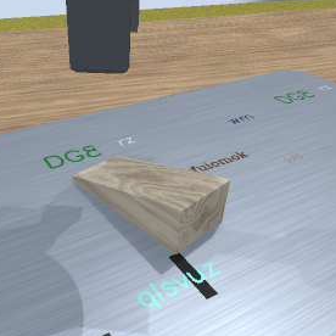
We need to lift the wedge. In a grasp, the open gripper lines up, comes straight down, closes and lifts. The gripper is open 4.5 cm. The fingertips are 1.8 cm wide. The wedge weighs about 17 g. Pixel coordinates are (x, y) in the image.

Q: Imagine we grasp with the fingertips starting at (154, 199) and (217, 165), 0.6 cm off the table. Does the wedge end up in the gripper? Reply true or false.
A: false
